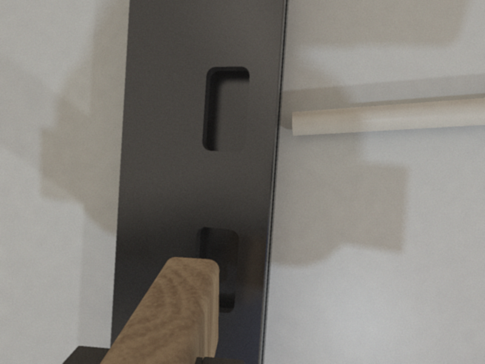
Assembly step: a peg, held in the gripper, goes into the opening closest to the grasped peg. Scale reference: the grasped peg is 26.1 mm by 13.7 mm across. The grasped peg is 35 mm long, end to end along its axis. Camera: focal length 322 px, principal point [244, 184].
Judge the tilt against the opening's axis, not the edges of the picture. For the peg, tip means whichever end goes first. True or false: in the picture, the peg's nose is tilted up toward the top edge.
True

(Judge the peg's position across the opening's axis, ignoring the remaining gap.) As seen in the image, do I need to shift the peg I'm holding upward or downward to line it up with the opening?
upward

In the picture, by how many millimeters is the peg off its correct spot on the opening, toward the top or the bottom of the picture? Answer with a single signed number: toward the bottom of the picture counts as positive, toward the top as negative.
+3.9 mm

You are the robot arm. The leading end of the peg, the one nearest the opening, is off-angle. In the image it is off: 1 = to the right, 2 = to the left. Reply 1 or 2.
2

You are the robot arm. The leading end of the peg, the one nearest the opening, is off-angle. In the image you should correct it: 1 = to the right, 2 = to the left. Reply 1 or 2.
1
